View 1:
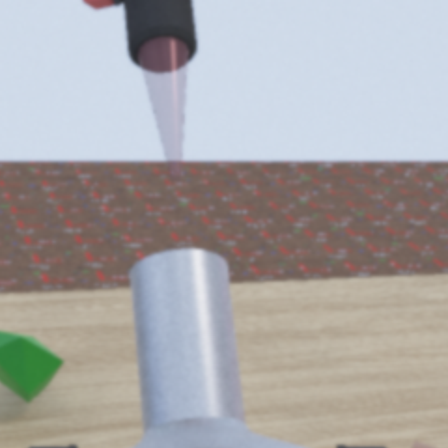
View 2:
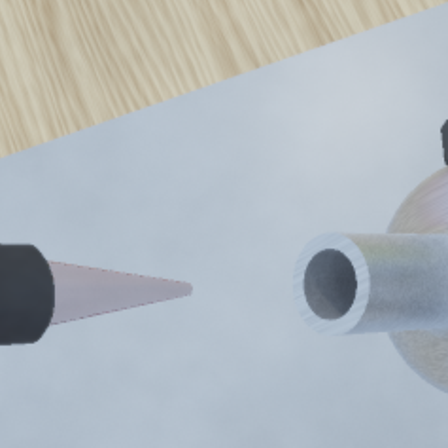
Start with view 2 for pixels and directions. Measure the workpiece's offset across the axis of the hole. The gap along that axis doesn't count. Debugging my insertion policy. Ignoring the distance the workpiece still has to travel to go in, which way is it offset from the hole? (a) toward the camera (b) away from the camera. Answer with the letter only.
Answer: b
